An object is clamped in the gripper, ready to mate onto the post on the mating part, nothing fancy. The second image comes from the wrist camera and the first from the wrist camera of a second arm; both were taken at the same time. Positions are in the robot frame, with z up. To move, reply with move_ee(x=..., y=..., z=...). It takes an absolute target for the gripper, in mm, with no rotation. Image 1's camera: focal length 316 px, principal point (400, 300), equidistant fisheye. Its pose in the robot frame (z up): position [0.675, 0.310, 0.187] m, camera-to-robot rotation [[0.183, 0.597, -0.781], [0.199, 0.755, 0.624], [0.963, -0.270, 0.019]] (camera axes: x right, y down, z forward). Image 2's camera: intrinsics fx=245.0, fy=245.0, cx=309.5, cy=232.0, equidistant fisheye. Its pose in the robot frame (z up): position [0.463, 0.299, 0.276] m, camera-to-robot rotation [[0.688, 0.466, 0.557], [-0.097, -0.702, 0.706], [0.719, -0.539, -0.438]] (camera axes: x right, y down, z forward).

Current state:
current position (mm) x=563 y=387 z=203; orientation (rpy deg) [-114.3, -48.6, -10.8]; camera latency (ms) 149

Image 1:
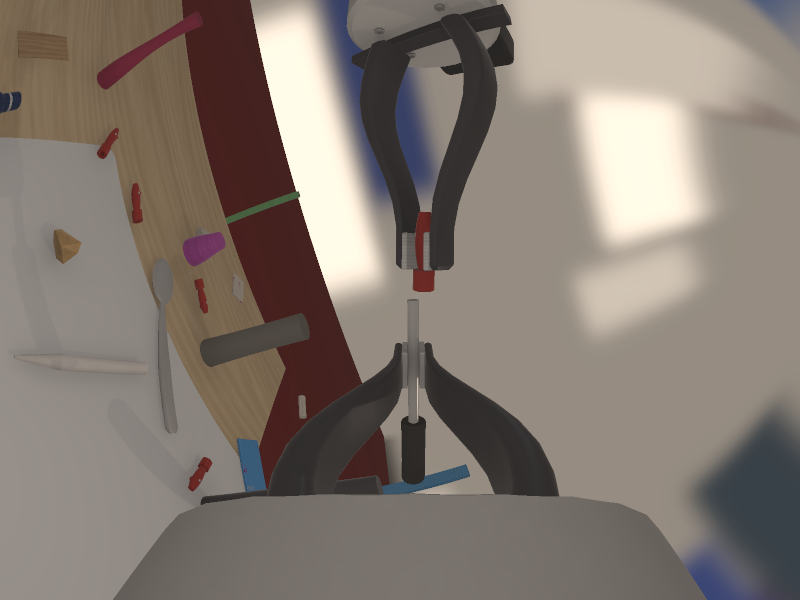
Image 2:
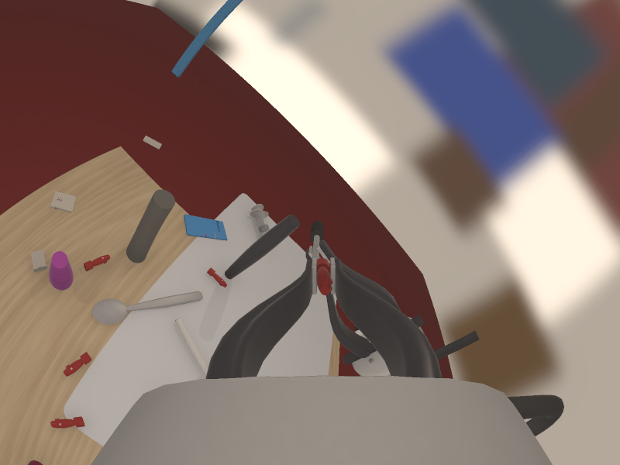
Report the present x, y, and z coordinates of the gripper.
x=563 y=387 z=203
